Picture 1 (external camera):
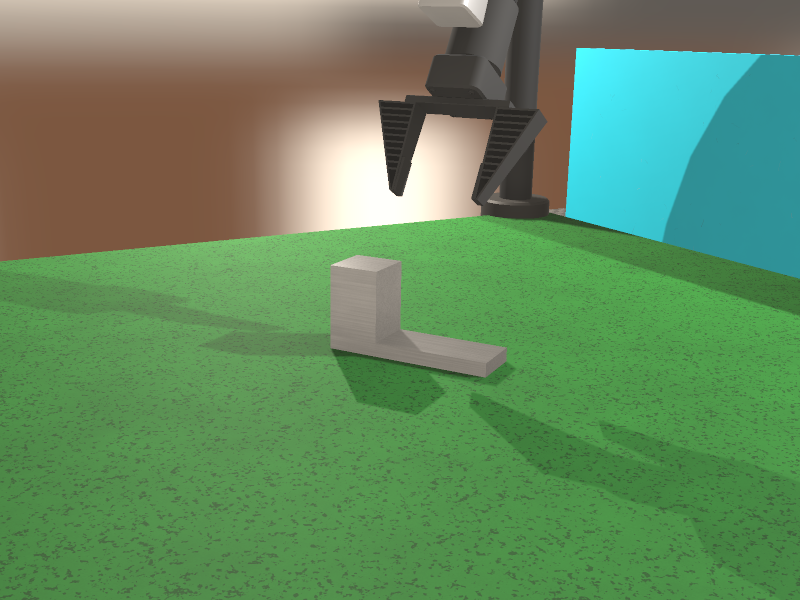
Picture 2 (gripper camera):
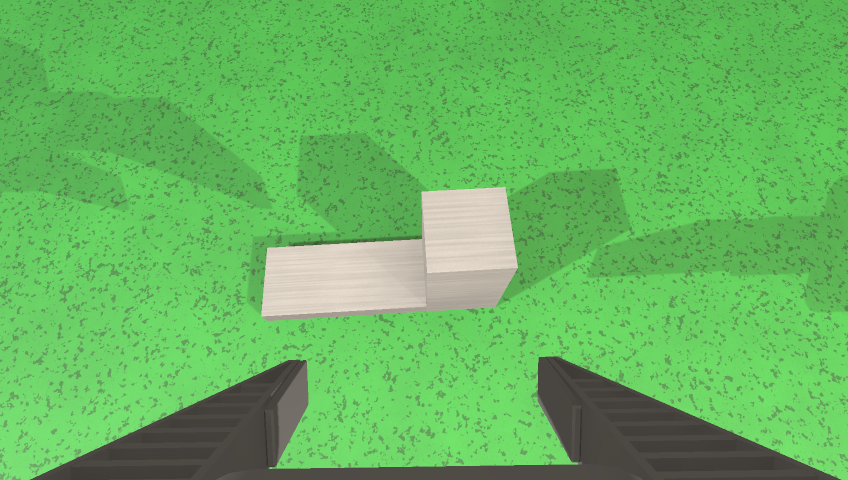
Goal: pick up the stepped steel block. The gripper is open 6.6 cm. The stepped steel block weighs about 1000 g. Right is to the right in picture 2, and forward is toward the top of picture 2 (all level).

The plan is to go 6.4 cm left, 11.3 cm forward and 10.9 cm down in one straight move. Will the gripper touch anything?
Yes
